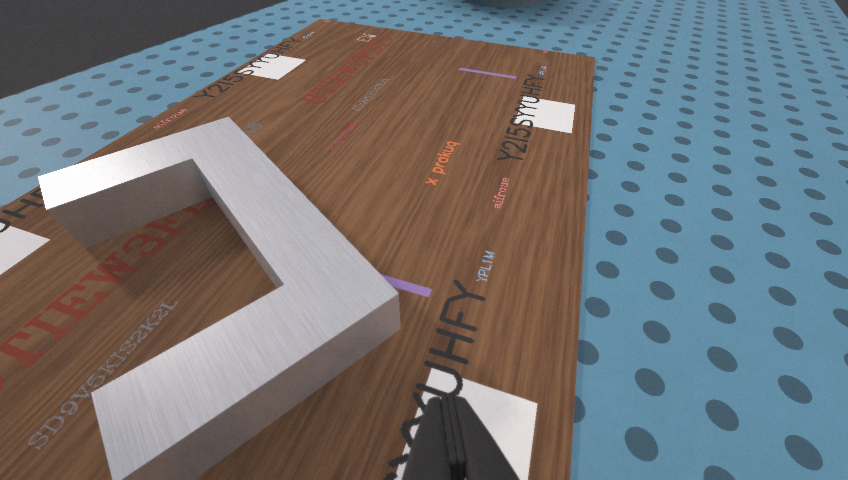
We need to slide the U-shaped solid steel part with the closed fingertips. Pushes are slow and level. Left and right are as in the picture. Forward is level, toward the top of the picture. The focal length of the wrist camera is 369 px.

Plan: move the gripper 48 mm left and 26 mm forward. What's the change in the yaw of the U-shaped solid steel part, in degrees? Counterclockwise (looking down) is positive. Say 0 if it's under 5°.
0

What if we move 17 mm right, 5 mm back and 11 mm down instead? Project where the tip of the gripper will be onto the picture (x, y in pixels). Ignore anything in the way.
(497, 433)

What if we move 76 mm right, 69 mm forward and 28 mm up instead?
(642, 190)
